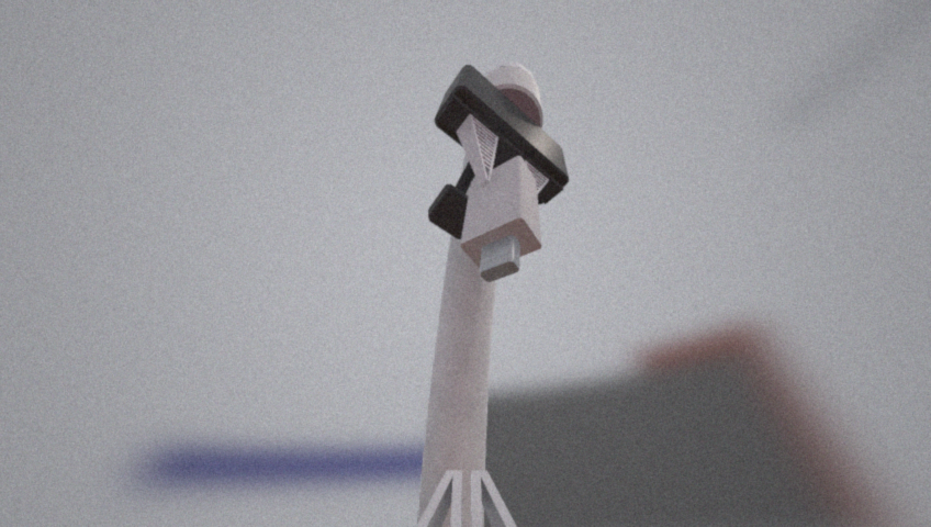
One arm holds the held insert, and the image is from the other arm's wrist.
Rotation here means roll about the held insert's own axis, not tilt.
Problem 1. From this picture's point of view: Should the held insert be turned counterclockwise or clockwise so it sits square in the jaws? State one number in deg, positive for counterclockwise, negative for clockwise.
18
